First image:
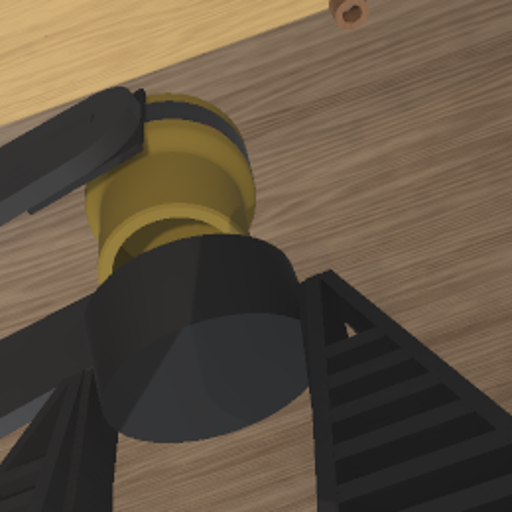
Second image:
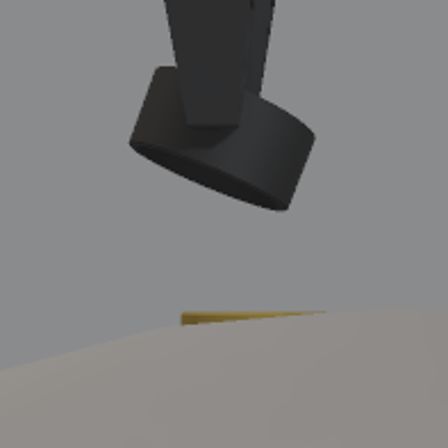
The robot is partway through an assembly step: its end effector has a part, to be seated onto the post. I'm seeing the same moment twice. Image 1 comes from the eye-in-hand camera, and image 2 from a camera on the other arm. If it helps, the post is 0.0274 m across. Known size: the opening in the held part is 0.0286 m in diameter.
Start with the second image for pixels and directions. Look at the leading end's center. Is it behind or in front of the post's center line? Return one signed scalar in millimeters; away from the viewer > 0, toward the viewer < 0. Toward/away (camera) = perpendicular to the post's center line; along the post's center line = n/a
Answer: 6.7
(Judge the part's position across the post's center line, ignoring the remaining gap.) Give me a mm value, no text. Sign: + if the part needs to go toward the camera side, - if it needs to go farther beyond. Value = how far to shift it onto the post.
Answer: 6.7
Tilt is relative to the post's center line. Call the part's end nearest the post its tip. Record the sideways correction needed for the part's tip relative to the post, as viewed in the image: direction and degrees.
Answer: Right, 21°
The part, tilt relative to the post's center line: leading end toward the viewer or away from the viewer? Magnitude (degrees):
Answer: away, 1°
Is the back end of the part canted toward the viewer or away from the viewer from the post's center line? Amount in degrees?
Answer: toward, 1°
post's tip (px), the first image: (177, 273)
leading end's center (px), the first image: (190, 303)
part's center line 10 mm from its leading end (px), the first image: (208, 360)
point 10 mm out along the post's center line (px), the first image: (180, 307)
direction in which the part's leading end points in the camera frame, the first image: [-0.25, -0.74, 0.62]
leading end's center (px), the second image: (208, 178)
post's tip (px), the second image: (256, 311)
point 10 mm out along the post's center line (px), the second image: (256, 255)
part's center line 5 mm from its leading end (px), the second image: (218, 152)
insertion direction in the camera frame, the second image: [0.00, 0.99, 0.15]
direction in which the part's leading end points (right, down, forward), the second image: [-0.37, 0.92, 0.14]
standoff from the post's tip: 24.3 mm
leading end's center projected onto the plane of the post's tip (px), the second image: (208, 311)
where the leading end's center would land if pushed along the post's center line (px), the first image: (181, 218)
